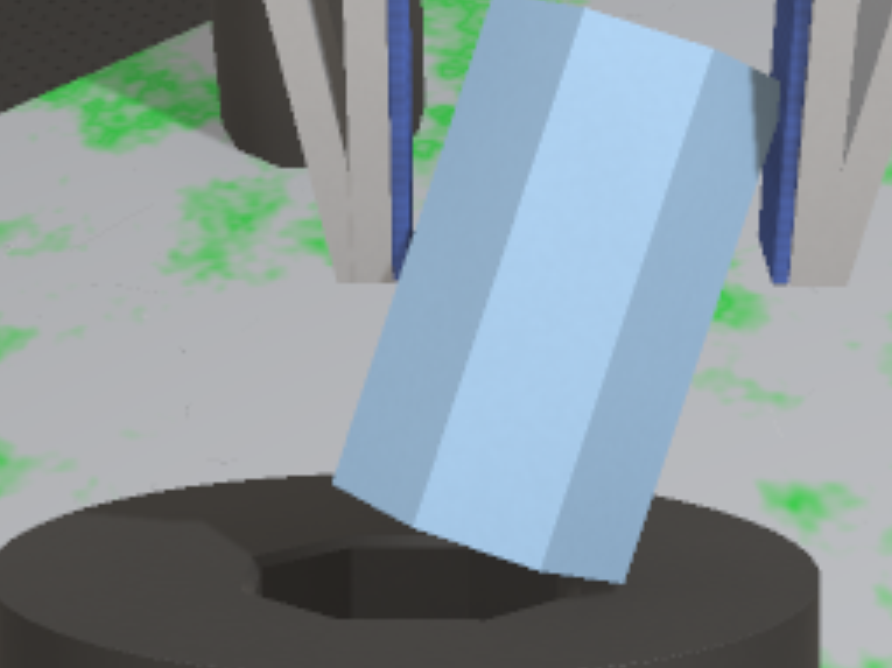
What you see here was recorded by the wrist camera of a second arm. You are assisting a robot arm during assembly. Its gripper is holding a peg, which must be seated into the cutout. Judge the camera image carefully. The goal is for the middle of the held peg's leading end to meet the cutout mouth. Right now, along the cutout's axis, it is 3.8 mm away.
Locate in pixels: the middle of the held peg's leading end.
(476, 523)

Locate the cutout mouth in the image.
(410, 573)

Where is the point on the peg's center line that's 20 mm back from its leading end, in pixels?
(563, 262)

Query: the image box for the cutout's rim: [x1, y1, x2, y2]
[253, 537, 568, 616]

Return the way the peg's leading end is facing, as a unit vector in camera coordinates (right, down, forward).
[-0.31, 0.95, 0.02]

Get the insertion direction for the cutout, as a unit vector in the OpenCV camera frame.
[0.00, 1.00, 0.06]

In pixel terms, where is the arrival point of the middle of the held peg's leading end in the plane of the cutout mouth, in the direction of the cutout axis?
(476, 574)

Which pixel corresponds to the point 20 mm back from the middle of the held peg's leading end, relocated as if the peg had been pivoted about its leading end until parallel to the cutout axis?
(477, 248)

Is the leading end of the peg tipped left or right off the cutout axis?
Left

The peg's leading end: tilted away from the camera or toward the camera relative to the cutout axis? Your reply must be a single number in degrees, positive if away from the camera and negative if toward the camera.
-3
